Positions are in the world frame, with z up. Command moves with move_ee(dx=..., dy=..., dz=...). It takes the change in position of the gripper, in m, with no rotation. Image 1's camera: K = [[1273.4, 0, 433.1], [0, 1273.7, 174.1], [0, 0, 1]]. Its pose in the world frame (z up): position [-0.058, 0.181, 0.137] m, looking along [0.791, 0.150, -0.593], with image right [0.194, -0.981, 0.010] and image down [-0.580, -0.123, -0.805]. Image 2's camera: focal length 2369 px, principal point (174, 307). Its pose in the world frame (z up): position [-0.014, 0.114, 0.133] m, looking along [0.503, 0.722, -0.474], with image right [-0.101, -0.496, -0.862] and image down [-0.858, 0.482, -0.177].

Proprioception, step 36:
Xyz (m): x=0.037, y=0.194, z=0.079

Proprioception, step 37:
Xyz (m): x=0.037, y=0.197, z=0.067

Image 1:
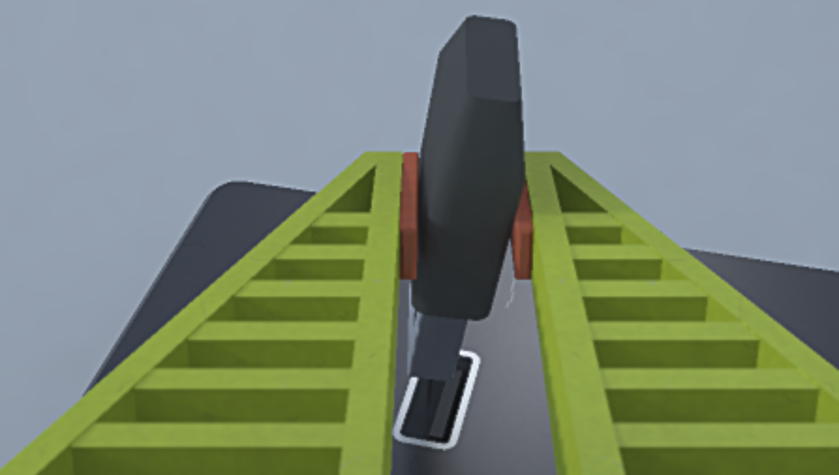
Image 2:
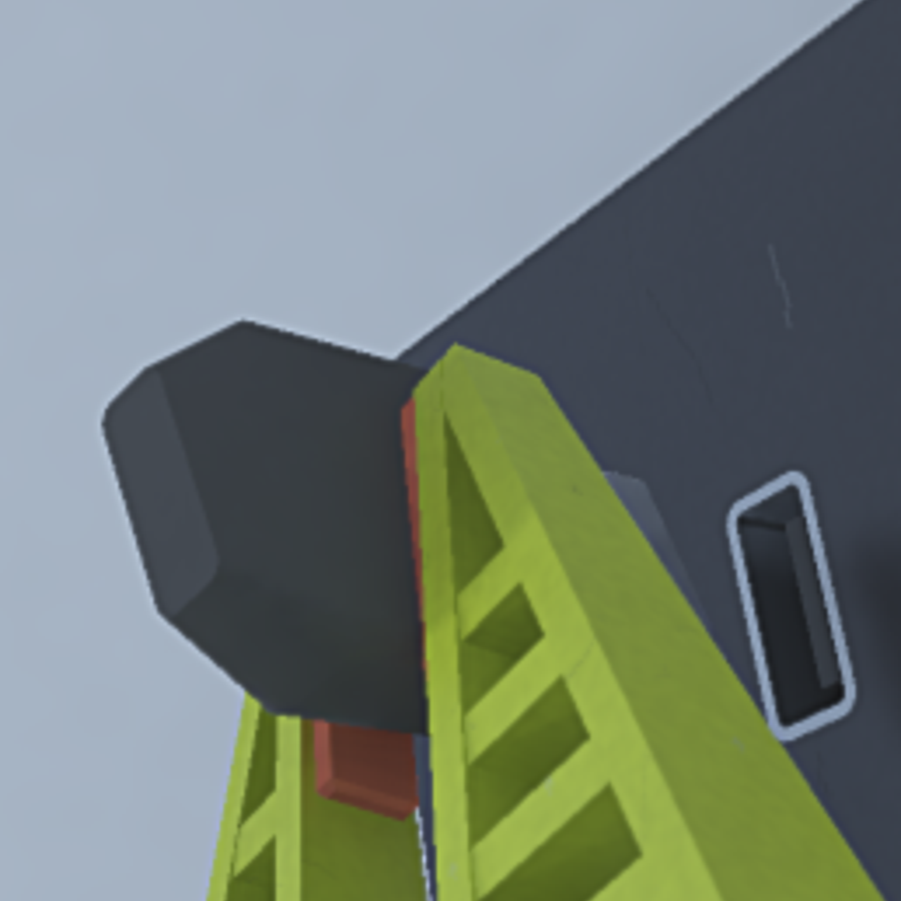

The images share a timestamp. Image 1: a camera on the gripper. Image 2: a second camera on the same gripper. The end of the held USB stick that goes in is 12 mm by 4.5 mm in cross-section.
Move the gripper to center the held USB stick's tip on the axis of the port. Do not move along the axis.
move_ee(dx=0.000, dy=-0.001, dz=0.000)
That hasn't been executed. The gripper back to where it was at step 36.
move_ee(dx=0.000, dy=-0.003, dz=0.012)
